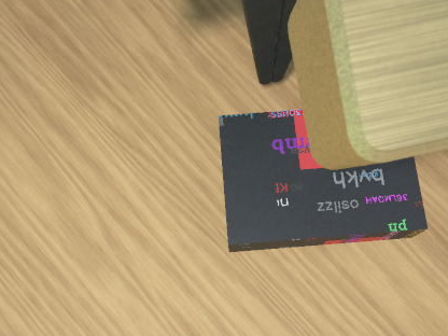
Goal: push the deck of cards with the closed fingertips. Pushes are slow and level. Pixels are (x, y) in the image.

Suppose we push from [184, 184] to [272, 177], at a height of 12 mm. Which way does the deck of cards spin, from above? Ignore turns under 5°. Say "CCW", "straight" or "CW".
straight
